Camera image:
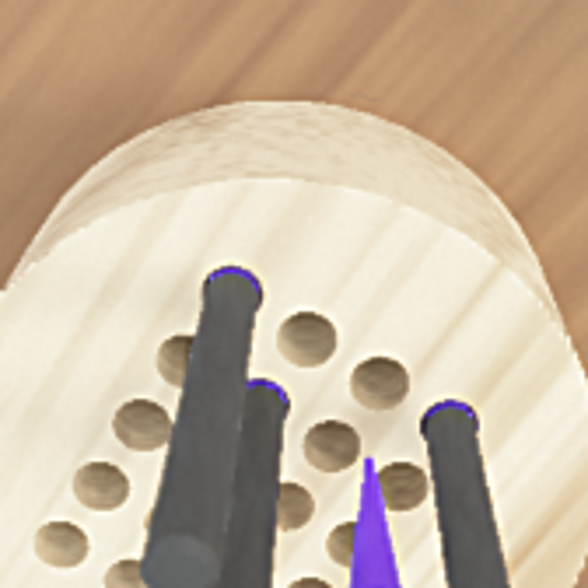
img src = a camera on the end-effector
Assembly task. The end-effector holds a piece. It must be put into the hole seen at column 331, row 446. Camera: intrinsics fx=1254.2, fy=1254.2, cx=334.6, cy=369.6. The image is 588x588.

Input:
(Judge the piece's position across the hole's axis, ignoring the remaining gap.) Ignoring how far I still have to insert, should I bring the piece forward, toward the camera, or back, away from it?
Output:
I should bring it forward.

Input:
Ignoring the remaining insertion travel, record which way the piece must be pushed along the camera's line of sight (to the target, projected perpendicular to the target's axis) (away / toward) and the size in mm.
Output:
Toward, 1.8 mm

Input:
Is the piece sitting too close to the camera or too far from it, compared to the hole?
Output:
Too far

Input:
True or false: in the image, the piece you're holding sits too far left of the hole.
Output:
False

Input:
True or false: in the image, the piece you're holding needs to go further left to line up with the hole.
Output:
True

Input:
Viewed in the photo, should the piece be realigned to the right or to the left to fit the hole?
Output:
Left
